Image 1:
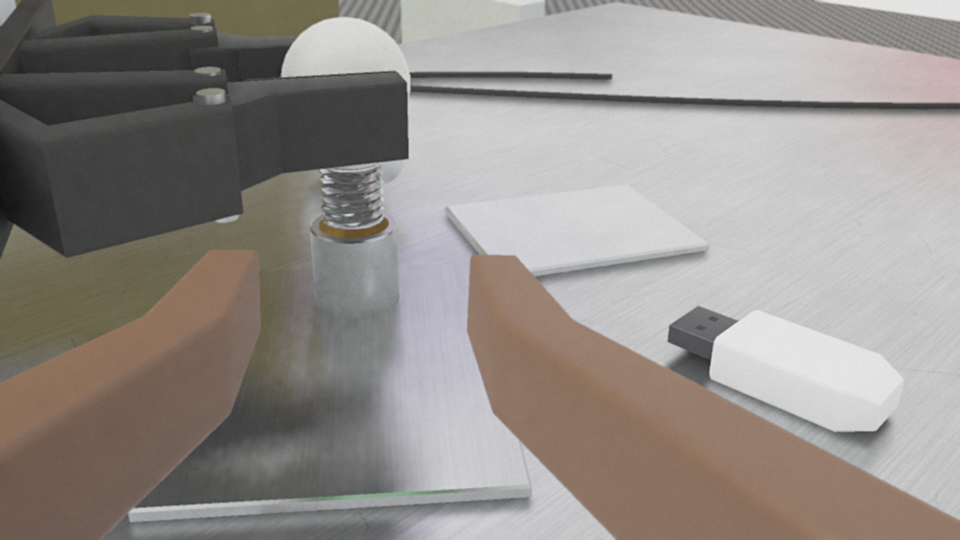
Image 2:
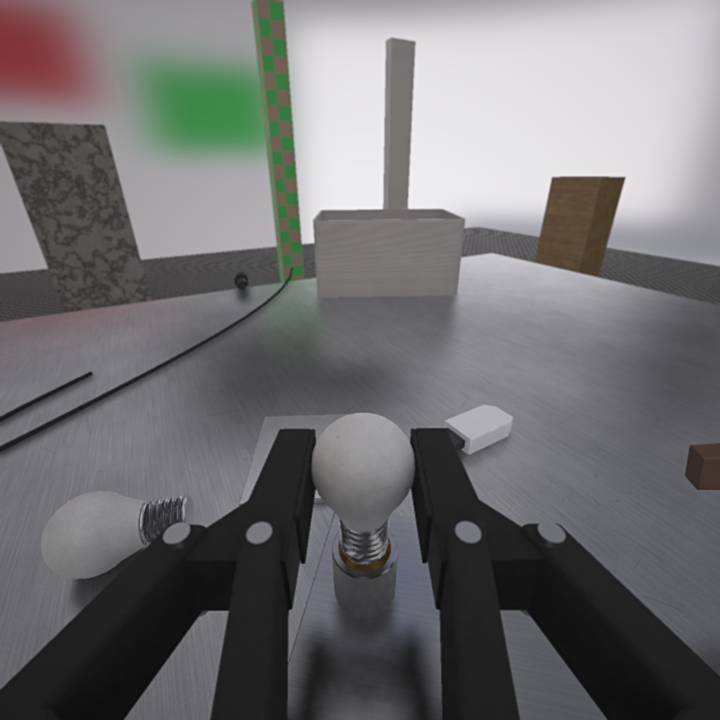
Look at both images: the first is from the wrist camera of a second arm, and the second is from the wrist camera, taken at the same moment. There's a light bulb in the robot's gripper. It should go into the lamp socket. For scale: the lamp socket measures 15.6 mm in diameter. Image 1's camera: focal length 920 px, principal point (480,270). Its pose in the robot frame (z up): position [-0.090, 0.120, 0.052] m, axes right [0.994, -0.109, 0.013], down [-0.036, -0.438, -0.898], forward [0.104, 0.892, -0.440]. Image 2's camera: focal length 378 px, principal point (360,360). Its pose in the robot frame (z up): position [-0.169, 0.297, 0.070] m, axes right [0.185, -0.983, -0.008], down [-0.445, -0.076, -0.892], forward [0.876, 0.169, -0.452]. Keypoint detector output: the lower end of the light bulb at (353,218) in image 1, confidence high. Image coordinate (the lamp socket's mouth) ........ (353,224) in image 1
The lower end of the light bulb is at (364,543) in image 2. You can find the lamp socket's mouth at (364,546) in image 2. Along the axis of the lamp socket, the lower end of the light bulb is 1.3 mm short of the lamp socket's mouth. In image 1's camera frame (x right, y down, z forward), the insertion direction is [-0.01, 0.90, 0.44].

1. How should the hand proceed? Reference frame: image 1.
It's lined up and straight, so slide it straight in.
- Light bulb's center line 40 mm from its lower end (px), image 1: (343,35)
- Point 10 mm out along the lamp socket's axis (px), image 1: (351,181)
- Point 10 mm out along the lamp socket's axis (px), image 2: (364,523)
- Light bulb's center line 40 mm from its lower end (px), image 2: (362,433)
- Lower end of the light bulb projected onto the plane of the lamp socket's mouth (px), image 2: (364,546)
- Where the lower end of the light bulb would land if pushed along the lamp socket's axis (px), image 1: (353,223)
